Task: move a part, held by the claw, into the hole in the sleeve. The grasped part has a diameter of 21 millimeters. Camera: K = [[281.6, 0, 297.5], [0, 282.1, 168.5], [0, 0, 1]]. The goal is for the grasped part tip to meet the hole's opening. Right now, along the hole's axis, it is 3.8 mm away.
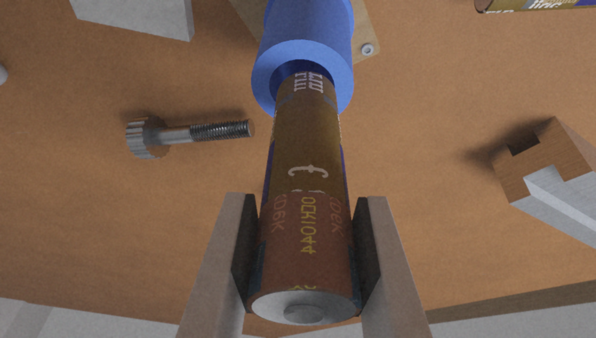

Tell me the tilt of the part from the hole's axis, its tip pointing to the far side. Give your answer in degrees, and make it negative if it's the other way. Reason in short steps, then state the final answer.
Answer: Tip at (306, 98)
50 mm back along its center line: (304, 217)
If it were straight, that would be at (294, 229)
The difference has a component of 11.2 px to the near side
At about 1.87 px/mm, that's 11.2 / 1.87 = 6.0 mm
Its rear end leans asin(6.0 / 50) = 7° that way, so its tip points to the far side
Final answer: 7

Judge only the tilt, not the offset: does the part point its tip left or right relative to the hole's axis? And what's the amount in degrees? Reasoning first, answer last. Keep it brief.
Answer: Tip at (306, 98)
50 mm back along its center line: (304, 217)
If it were straight, that would be at (294, 229)
The difference has a component of 8.6 px right
At about 4.18 px/mm, that's 8.6 / 4.18 = 2.1 mm
Its rear end leans asin(2.1 / 50) = 2° that way, so its tip points left
Final answer: 2 degrees left
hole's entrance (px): (301, 89)
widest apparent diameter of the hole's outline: 66 px
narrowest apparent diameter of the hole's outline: 55 px
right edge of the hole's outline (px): (334, 92)
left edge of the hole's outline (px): (269, 85)
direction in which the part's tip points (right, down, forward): [0.03, -0.72, 0.69]
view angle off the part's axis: 32 degrees
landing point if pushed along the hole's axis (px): (307, 91)
